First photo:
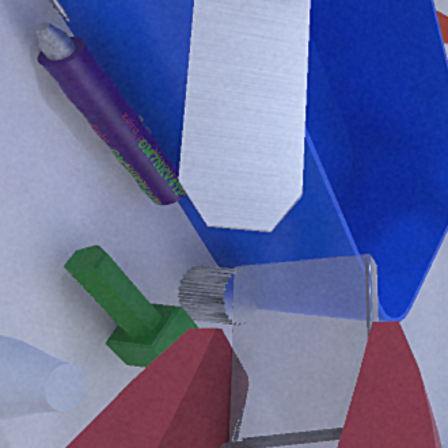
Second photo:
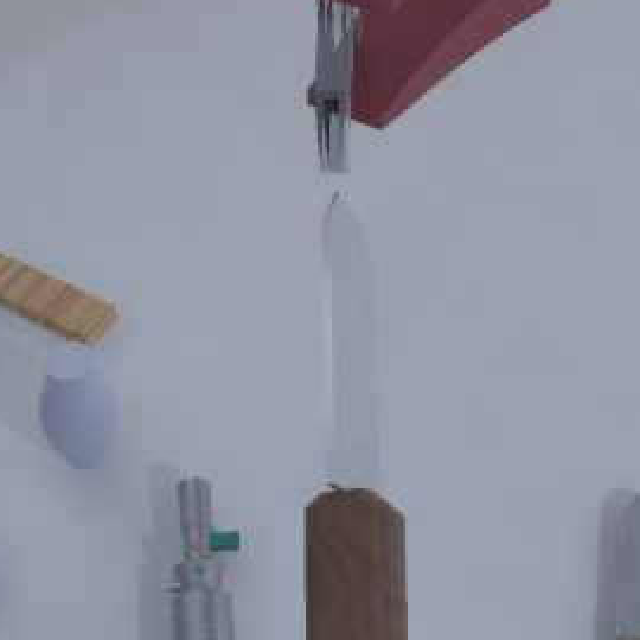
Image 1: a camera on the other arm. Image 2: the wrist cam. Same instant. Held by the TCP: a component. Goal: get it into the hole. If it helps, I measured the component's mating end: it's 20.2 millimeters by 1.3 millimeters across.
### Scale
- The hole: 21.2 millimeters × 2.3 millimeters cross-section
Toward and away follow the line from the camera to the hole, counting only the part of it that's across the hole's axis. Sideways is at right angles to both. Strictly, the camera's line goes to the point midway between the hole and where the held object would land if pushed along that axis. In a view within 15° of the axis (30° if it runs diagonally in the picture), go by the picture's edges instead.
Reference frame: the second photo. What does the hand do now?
Tilt the component's rear end 2.7° left and 3.2° away from the camera, pivoting on its leading end. Twist it 19.6° clockwise, as seen from its rear end. Move the component 2.9 mm left and 10.9 mm towards the camera. Then push it straight in.
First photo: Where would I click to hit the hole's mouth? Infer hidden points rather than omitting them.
(306, 264)
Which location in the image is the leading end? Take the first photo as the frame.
(239, 228)
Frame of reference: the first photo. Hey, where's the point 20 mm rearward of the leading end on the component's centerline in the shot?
(245, 129)
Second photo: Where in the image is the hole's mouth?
(332, 137)
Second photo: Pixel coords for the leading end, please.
(348, 207)
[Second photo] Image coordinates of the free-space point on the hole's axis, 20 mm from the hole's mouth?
(328, 242)
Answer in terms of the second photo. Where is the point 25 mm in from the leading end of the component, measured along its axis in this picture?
(351, 338)
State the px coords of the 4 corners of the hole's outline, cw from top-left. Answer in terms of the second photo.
(322, 98), (338, 98), (341, 172), (327, 171)
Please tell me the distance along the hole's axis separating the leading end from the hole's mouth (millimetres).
7.1
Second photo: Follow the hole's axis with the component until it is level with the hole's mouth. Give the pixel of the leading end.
(349, 173)
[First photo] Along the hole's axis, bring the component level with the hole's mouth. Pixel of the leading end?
(238, 264)
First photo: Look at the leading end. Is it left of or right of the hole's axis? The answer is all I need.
Left
